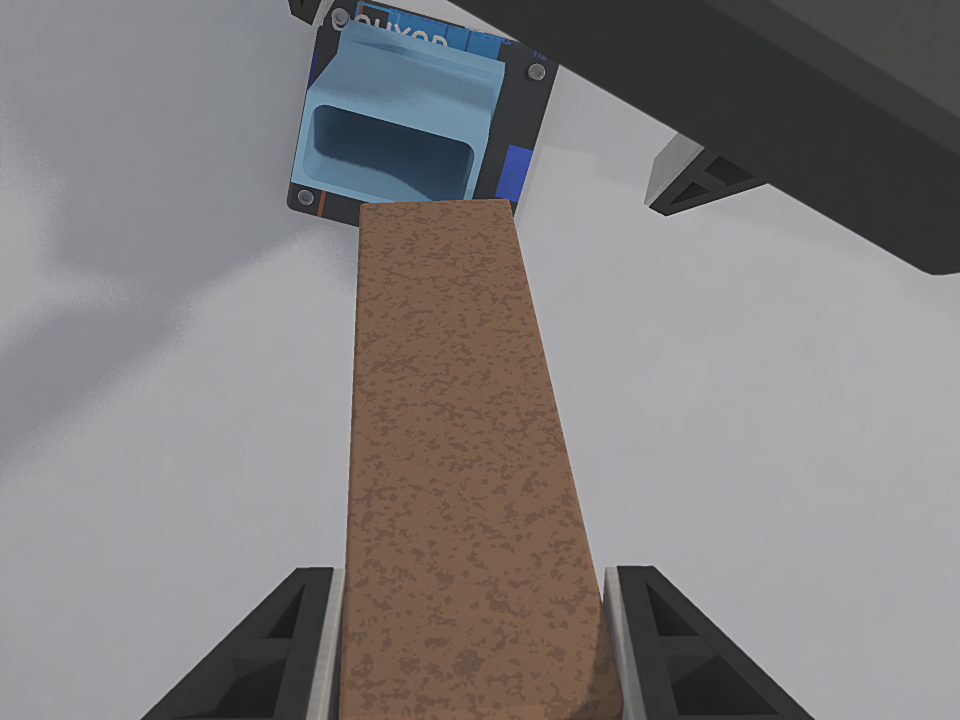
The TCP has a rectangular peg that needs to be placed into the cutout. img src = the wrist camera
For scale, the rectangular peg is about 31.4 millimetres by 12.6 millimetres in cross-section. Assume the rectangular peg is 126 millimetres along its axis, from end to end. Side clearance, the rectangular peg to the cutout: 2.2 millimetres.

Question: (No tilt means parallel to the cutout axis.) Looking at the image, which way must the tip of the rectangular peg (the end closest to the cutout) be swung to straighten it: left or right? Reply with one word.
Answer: right

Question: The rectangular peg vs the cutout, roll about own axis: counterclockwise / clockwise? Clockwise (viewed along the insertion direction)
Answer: Counterclockwise

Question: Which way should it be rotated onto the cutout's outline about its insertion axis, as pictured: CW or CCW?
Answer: CW

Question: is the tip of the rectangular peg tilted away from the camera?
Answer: no

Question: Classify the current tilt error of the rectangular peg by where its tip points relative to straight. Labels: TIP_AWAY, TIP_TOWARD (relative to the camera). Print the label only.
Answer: TIP_TOWARD

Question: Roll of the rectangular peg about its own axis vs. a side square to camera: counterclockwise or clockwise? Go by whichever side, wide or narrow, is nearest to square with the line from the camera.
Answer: Clockwise

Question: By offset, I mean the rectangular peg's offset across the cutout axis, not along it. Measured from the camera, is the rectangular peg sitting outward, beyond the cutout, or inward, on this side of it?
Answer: Outward

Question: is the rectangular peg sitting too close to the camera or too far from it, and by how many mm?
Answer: too far from the camera, 7 mm

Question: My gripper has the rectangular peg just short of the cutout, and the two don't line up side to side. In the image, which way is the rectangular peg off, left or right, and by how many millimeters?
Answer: Right, 14 mm

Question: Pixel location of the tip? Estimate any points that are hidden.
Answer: [435, 225]

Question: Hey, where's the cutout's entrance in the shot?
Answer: [388, 161]

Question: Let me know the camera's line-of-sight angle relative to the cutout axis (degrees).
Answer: 19°

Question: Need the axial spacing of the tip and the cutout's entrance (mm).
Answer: 9 mm

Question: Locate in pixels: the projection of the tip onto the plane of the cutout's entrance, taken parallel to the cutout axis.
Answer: [438, 211]

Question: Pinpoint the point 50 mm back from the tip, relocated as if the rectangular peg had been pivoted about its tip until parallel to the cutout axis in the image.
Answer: [412, 330]

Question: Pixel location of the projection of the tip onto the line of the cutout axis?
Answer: [382, 174]
